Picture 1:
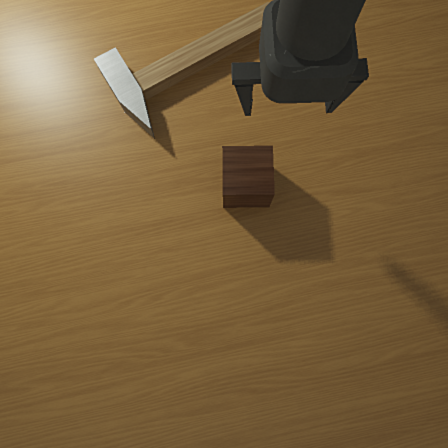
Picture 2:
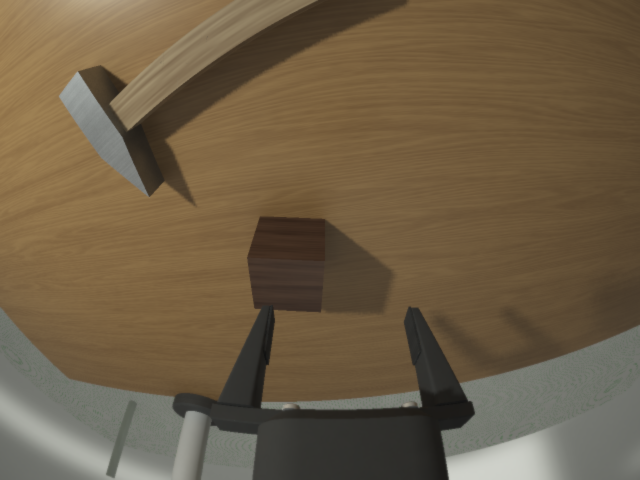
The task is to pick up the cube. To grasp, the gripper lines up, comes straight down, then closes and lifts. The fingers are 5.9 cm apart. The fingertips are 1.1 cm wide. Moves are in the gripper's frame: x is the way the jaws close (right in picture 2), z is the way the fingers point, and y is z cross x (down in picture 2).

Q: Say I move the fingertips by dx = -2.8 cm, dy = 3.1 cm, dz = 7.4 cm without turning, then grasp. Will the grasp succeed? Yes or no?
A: Yes
